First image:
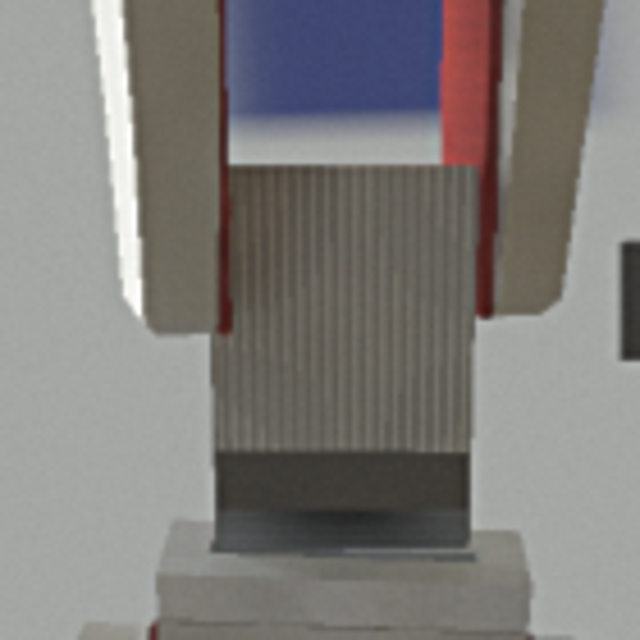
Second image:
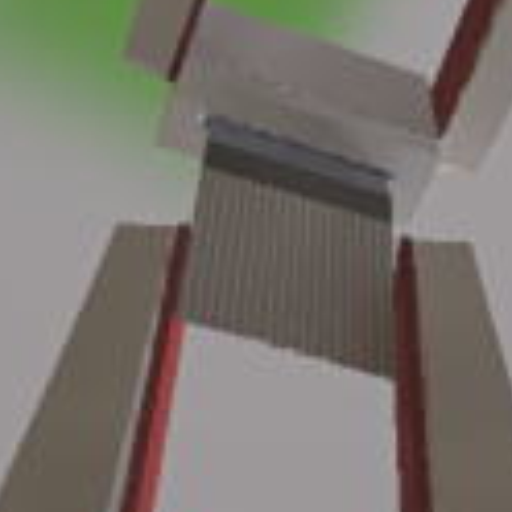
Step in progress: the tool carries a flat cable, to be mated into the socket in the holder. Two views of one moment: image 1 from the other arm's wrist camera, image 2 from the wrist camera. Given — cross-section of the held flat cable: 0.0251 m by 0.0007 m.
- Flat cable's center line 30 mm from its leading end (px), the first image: x=341, y=245
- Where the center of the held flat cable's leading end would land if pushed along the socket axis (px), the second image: x=300, y=150
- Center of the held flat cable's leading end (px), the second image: x=300, y=152
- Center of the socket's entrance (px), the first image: x=345, y=551
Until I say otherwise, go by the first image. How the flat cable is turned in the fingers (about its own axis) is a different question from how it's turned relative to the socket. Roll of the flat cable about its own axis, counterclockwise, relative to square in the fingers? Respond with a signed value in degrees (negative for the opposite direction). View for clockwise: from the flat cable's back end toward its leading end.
-16.9
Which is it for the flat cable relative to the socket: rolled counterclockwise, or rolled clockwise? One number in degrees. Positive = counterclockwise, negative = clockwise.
0.0
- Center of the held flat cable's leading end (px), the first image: x=342, y=546
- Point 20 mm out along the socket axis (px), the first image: x=352, y=362
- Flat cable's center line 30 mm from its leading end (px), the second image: x=292, y=303
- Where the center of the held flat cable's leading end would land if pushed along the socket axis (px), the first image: x=342, y=552
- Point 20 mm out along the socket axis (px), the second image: x=293, y=227
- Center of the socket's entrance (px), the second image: x=298, y=150
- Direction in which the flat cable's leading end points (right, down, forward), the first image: [0.00, 0.96, 0.27]
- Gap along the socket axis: 0.6 mm
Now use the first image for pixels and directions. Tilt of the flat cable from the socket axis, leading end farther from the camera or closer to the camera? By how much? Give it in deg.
Closer, 6.3°
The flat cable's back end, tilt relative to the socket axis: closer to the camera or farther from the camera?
Farther
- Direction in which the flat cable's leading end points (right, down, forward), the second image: [0.00, -0.46, 0.89]
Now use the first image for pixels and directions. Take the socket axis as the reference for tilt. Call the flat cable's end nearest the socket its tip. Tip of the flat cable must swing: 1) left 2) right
1
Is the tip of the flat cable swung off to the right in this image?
Yes.
